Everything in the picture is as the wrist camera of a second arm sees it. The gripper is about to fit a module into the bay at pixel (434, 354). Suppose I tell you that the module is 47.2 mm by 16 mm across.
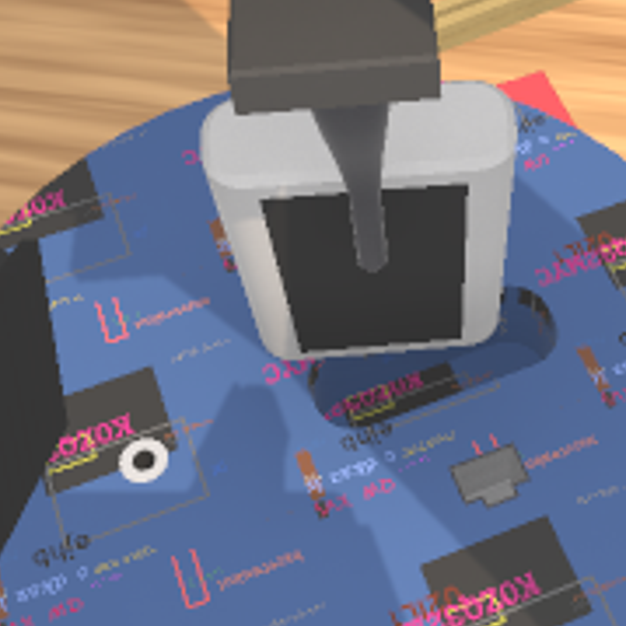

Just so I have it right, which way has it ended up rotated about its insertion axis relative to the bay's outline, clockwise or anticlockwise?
Clockwise
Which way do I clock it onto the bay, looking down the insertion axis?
Counterclockwise
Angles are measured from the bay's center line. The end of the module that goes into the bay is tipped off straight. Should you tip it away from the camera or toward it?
toward
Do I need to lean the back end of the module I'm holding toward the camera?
No.
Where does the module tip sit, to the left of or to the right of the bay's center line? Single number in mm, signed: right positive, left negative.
-10.1
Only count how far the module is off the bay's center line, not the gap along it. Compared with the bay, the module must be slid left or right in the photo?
Right
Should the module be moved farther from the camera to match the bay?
No
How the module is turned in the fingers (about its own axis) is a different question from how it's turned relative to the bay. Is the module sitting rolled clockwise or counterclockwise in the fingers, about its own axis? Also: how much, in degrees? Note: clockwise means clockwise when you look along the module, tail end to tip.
0 degrees
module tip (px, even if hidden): (379, 318)
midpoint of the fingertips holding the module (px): (369, 208)
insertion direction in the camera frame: [0.01, 0.56, 0.83]
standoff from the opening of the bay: 2.6 mm
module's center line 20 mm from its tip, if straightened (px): (373, 262)
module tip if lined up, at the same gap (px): (433, 348)
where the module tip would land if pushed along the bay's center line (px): (380, 324)
